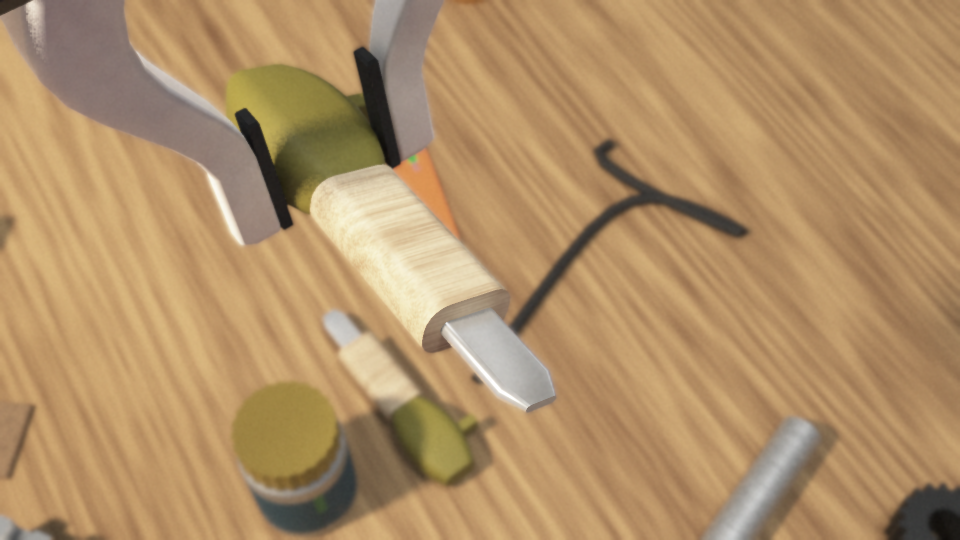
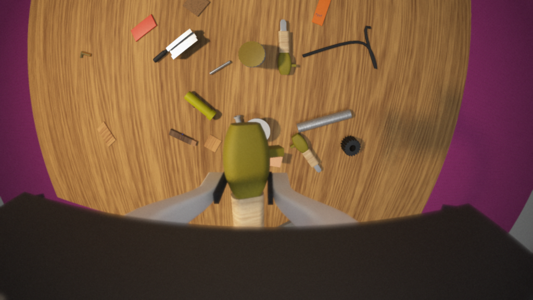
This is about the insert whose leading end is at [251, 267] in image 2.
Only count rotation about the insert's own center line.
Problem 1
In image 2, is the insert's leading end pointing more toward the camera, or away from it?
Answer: Away
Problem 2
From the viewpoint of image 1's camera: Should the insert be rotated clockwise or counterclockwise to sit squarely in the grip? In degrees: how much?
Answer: Counterclockwise, 20 deg
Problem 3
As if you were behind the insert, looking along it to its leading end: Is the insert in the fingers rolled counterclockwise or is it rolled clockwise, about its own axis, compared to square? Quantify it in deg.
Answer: Counterclockwise, 20 deg
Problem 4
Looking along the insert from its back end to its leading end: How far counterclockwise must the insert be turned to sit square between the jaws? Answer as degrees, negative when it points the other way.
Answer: -20
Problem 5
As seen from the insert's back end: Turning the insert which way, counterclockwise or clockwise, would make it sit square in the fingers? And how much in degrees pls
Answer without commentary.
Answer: Clockwise, 20 deg
